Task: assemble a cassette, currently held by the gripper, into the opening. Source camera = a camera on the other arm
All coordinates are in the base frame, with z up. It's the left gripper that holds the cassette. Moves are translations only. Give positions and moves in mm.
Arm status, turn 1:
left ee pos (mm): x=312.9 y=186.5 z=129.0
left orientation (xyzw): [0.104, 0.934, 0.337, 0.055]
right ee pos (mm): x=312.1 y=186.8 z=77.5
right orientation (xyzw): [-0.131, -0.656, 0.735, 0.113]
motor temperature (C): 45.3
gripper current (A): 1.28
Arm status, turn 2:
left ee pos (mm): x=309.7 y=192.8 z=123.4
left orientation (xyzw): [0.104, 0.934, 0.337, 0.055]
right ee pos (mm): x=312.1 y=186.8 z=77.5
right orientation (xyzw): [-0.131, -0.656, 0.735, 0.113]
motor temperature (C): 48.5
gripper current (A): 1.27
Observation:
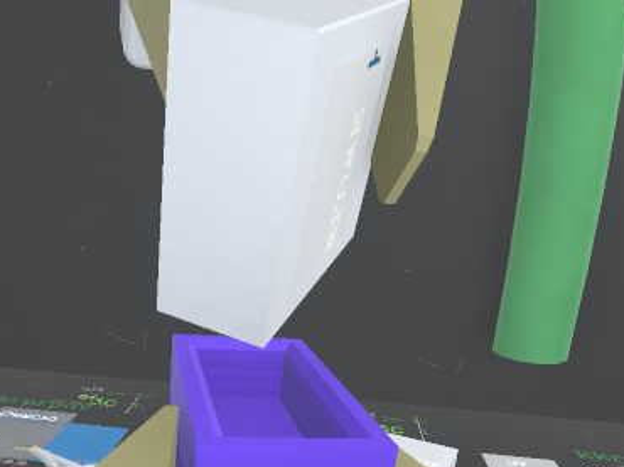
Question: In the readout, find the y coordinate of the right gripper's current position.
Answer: 186.8
